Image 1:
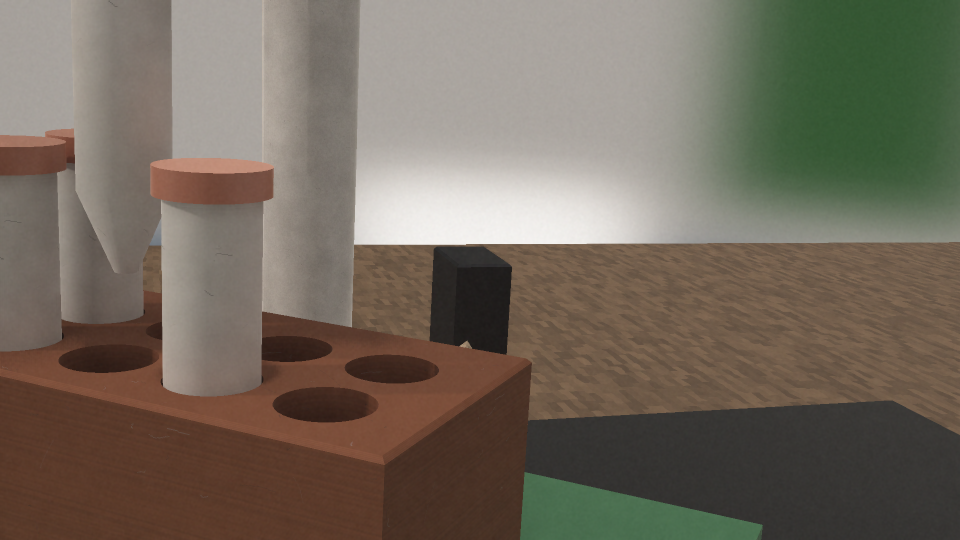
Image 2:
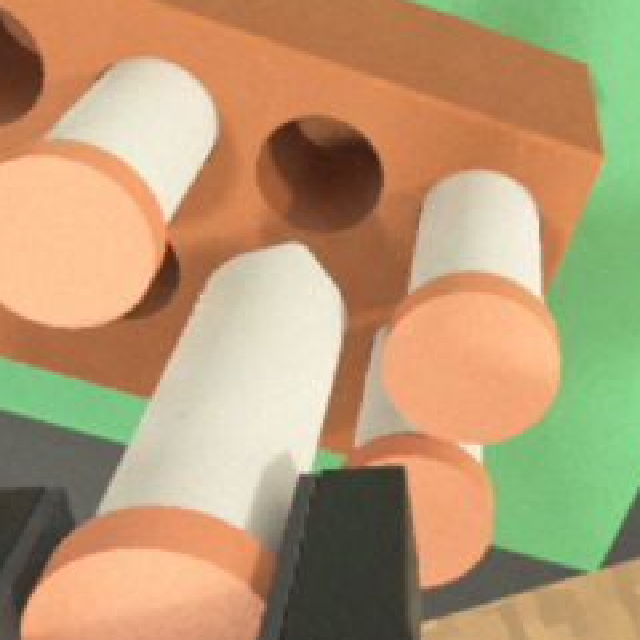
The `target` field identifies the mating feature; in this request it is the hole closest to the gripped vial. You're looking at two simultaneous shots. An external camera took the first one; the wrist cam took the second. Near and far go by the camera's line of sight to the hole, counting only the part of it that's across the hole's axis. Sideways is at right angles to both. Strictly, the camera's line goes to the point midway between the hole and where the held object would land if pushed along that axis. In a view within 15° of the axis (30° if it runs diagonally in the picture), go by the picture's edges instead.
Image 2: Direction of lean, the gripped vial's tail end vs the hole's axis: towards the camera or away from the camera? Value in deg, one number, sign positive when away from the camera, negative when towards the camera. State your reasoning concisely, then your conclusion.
If it were straight, the gripped vial would be seen about 28° from end-on
It's seen about 28° from end-on
Its tail end leans 28 - 28 = 0°
So: 0
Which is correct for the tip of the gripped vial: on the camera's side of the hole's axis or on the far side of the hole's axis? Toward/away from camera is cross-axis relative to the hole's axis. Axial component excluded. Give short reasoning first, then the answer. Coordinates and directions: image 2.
Image 2: tip at (294, 257), hole at (319, 176)
Image 1: tip at (126, 271), hole at (109, 358)
Let g be the gap along the axis, d the offset away from image 2's camera, and s the offset to the right in image 2
s ≈ 0.6 mm
In image 2 it looks 13.6 mm out along the axis: 0.41 g + 0.91 d = 13.6
In image 1 it looks 19.8 mm out along the axis: 0.96 g + 0.21 d + 0.21 s = 19.8
Solving: g = 19.1 mm, d = 6.3 mm
So: Far side
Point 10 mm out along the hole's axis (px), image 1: (108, 315)
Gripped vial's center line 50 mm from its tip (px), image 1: (122, 50)
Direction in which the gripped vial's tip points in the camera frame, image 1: [-0.05, 0.98, 0.21]
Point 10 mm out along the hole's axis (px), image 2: (311, 199)
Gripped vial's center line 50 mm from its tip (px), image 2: (229, 440)
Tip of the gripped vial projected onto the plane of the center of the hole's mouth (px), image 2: (311, 208)
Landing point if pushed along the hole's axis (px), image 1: (127, 351)
